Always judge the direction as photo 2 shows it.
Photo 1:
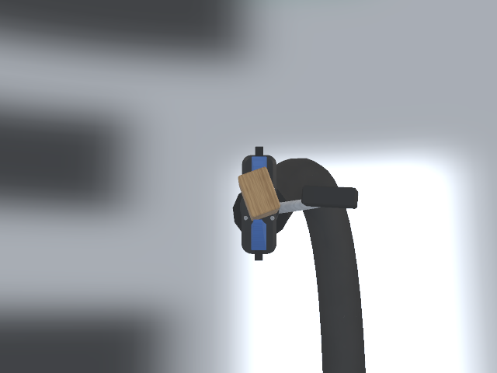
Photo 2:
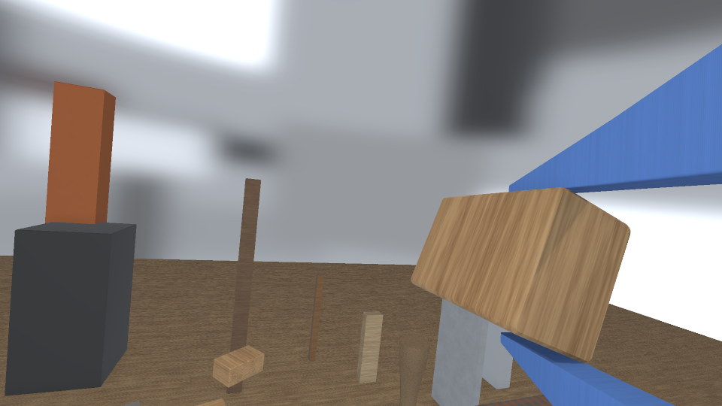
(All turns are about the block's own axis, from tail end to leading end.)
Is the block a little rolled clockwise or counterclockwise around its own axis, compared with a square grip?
clockwise
